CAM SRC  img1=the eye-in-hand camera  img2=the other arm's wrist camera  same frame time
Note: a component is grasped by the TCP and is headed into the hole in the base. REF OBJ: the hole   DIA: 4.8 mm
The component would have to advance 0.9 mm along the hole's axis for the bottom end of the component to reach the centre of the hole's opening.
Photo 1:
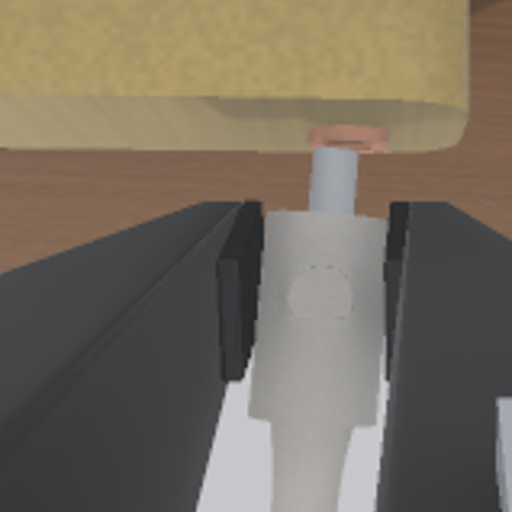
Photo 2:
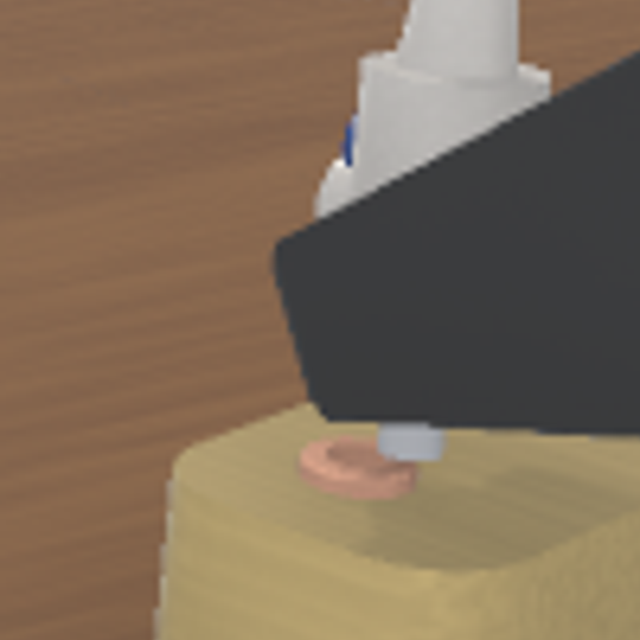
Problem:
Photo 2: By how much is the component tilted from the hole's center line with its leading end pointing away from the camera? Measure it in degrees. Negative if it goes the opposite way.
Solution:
-5
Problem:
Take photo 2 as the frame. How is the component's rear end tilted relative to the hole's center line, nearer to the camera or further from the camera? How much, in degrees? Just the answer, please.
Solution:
5° further
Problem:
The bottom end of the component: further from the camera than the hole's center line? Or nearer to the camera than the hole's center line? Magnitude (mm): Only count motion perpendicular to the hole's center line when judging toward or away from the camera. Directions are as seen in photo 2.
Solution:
0.8 mm nearer
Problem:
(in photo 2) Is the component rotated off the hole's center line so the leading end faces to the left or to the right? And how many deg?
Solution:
0°
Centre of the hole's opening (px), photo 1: (348, 147)
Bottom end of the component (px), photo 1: (336, 150)
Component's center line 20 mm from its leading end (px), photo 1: (318, 352)
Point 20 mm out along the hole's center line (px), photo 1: (345, 344)
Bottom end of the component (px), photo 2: (409, 453)
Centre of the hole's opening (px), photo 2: (359, 456)
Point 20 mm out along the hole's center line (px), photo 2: (394, 177)
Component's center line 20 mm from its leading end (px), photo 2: (444, 166)
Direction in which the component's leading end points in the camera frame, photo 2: [-0.07, 0.93, 0.36]
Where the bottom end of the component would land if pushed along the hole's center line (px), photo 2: (408, 465)
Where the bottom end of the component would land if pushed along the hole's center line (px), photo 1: (336, 141)
